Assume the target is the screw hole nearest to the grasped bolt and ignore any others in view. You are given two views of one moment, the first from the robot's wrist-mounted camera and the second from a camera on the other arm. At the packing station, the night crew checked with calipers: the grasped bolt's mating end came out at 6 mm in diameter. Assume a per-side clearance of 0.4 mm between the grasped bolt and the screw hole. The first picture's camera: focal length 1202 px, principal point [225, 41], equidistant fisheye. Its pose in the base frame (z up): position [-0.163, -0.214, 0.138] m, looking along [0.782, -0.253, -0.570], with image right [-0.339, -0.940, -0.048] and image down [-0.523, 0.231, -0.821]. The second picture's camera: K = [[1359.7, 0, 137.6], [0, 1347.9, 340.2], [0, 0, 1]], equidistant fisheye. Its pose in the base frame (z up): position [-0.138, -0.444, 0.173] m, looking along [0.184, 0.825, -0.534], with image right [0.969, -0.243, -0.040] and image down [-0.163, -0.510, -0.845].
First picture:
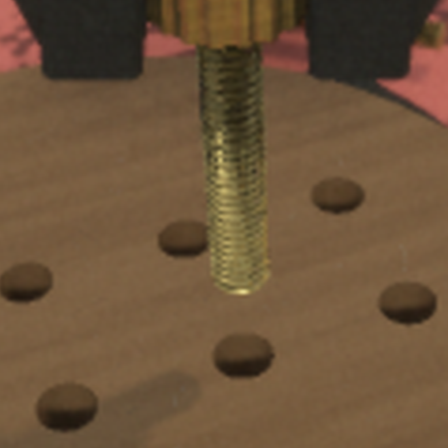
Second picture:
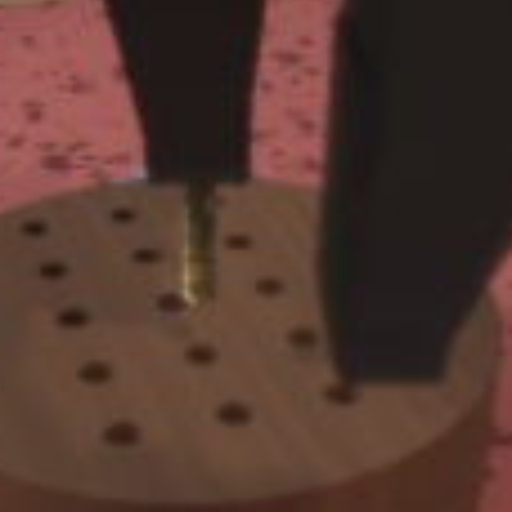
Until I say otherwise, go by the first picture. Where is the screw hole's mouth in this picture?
[243, 355]
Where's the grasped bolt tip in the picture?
[240, 275]
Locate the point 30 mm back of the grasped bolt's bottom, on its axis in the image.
[228, 33]
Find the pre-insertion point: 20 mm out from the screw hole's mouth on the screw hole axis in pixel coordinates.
[235, 224]
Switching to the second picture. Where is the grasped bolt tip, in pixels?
[201, 296]
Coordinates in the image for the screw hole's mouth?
[202, 354]
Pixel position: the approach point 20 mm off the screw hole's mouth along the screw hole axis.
[200, 260]
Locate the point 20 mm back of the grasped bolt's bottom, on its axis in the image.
[199, 197]
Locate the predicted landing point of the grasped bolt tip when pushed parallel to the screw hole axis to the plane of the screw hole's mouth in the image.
[202, 355]
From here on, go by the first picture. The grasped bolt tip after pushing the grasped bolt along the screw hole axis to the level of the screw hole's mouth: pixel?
[245, 355]
